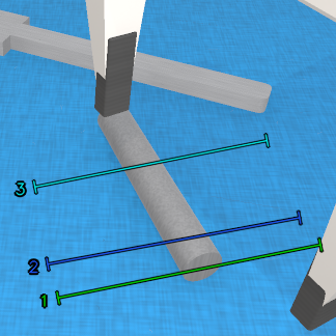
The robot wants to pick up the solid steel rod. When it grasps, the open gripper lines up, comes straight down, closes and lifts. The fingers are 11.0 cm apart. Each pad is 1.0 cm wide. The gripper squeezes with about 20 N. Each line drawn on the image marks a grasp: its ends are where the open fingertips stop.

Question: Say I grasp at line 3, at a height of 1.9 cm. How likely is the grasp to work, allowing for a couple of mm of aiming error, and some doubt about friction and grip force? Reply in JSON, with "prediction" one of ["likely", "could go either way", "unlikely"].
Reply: {"prediction": "unlikely"}
